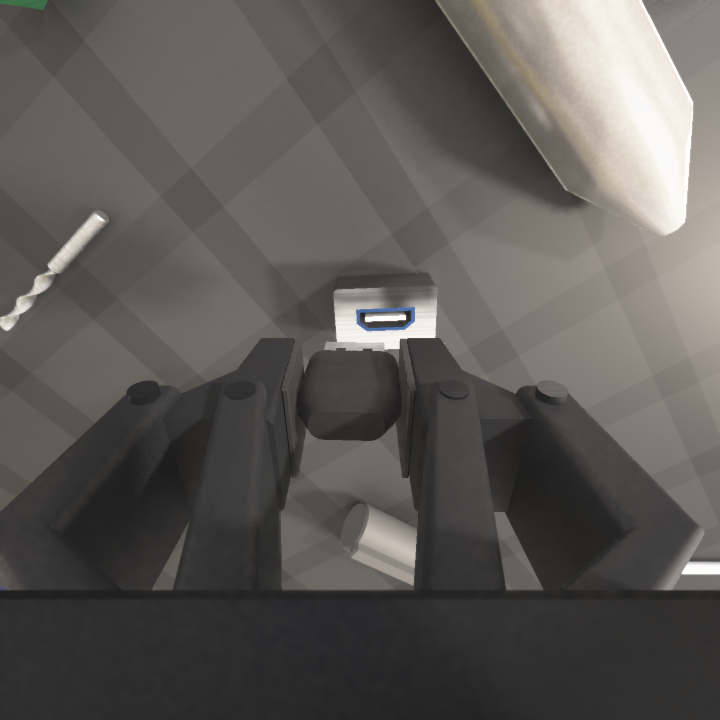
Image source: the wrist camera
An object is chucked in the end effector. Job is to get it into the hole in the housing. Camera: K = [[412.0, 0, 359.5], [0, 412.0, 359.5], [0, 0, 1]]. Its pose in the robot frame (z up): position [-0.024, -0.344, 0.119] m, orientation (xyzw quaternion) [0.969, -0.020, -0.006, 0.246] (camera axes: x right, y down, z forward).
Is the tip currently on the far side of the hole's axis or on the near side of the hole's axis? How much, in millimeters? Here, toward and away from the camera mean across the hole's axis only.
0 mm
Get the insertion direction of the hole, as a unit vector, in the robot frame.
[0.00, 0.00, -1.00]
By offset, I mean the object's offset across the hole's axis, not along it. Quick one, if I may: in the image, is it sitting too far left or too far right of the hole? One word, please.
left
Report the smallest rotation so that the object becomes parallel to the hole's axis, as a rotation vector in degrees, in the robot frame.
[2, 2, 0]
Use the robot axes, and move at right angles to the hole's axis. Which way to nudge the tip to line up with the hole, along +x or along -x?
+x
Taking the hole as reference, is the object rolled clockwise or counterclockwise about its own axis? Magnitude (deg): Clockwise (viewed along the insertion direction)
clockwise, 2°
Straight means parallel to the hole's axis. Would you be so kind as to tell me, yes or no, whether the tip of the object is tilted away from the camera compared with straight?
Yes
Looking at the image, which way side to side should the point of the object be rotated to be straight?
Left
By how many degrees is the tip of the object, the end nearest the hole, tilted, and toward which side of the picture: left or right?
2° to the right
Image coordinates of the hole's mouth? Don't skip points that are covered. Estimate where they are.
(385, 319)
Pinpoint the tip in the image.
(355, 350)
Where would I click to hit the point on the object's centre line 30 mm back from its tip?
(346, 423)
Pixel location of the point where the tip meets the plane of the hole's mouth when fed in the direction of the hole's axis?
(356, 322)
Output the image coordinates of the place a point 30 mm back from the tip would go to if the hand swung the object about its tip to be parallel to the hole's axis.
(353, 426)
